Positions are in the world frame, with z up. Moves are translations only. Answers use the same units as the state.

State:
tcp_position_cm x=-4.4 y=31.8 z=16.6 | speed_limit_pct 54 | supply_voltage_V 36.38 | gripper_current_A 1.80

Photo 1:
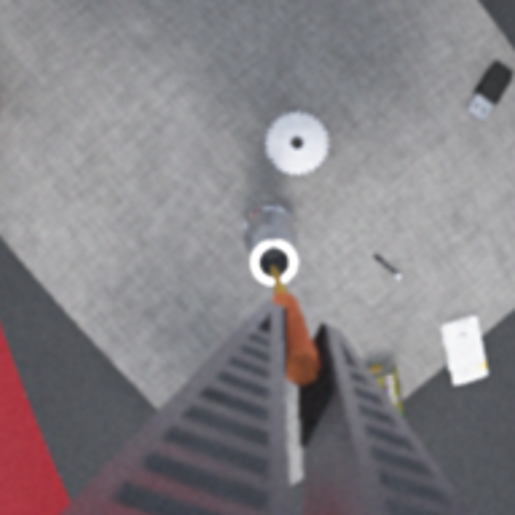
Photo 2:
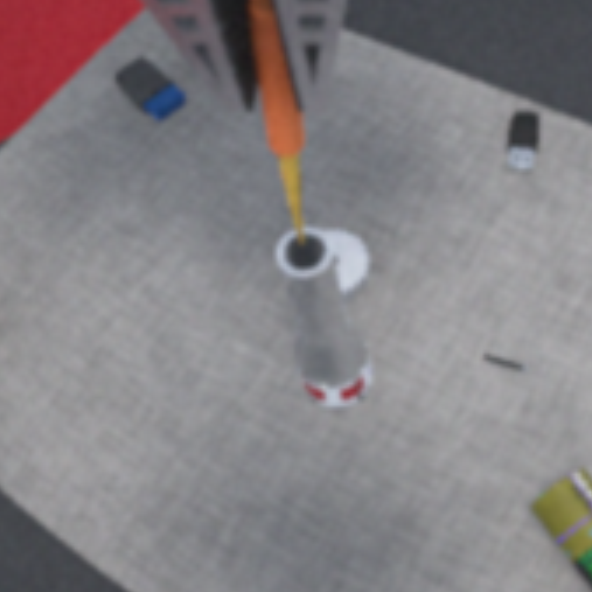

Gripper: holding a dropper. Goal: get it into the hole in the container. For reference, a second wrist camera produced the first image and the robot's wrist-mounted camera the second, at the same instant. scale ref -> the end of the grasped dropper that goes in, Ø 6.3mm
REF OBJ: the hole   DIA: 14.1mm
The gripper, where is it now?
x=-4.4 y=31.8 z=16.6
